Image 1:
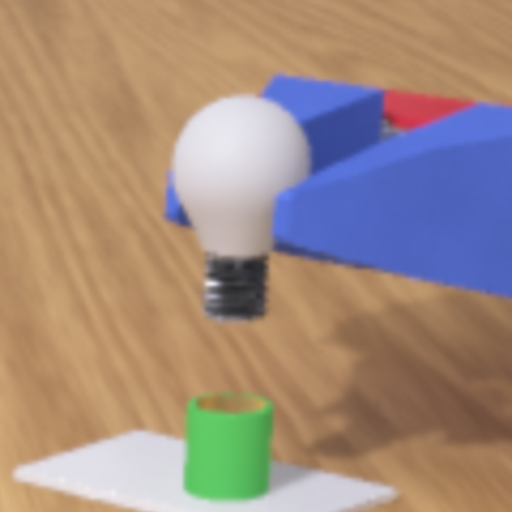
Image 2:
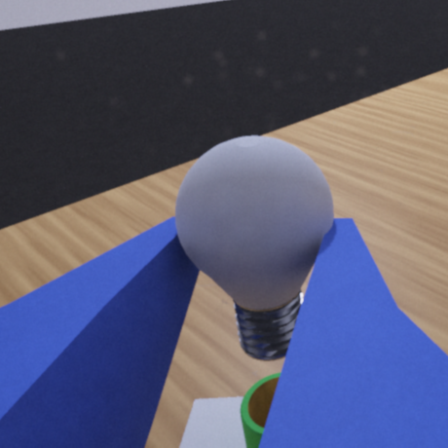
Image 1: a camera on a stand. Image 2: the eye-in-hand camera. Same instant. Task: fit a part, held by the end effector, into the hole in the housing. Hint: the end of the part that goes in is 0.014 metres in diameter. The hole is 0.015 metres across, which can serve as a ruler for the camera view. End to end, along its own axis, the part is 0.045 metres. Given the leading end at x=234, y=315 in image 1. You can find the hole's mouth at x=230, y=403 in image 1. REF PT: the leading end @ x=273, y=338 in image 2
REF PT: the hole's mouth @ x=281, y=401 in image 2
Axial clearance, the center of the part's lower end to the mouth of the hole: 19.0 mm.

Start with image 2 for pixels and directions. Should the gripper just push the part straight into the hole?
Yes. It's lined up and straight, so push it straight in.
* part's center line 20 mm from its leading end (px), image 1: x=238, y=220
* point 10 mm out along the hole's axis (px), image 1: x=232, y=357
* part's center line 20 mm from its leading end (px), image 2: x=263, y=261
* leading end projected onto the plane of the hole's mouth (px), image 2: x=281, y=401
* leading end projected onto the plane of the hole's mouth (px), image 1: x=229, y=403
